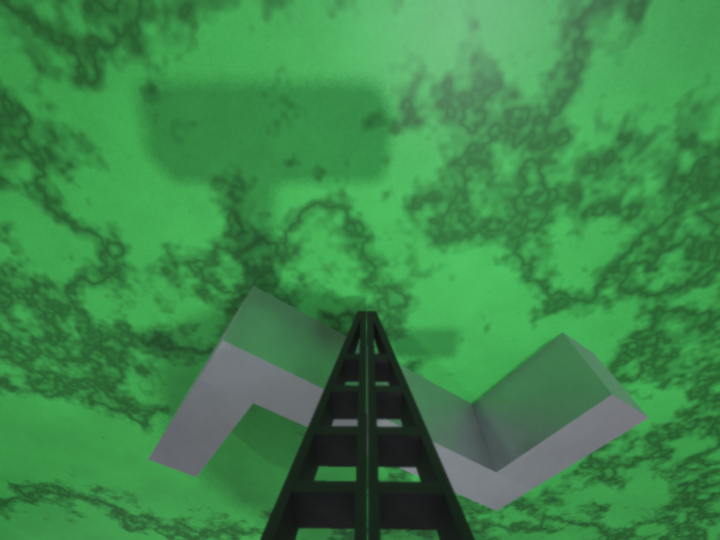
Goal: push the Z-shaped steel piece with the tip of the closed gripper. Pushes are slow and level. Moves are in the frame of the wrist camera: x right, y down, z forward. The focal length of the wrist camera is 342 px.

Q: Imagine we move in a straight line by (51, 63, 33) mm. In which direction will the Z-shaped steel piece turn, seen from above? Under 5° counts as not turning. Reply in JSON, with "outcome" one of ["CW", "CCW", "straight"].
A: {"outcome": "CW"}

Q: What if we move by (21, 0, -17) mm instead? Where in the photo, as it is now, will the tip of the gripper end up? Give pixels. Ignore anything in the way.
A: (437, 328)

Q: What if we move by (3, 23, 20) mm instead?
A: (373, 368)

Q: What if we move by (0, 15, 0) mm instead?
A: (366, 359)

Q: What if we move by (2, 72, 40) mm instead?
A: (370, 458)

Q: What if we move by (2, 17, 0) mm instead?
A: (371, 365)

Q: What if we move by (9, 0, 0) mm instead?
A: (391, 319)
